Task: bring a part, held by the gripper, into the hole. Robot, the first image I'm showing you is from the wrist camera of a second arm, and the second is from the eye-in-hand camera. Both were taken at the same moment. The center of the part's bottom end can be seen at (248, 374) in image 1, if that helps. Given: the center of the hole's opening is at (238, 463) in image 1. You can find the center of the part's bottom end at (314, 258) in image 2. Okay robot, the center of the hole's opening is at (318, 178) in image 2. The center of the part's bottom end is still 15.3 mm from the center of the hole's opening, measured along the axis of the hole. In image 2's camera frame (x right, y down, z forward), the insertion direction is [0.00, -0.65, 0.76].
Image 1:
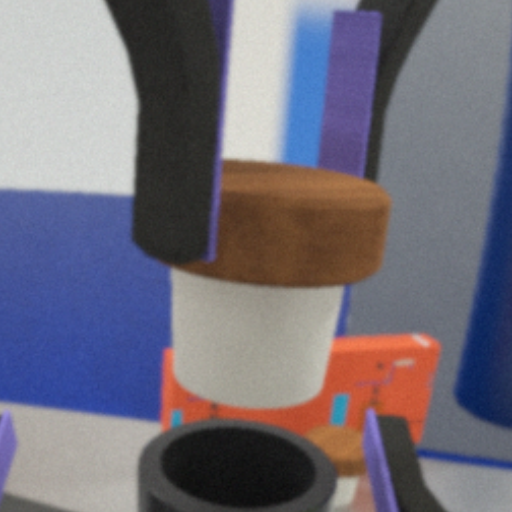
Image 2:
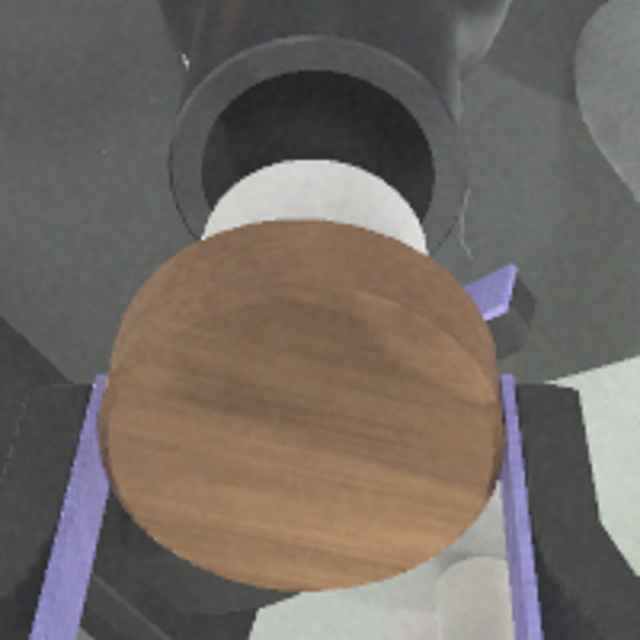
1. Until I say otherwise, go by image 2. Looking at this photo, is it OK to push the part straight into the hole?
Yes. It's lined up and straight, so slide it straight in.
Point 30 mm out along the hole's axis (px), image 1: (256, 280)
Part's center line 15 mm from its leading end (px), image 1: (258, 278)
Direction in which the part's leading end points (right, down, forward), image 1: [-0.08, 0.87, 0.49]
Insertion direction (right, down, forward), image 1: [-0.08, 0.87, 0.49]
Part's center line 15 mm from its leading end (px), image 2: (308, 351)
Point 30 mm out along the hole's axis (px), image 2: (306, 348)
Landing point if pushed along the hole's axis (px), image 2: (320, 178)
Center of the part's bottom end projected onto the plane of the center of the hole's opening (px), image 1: (239, 463)
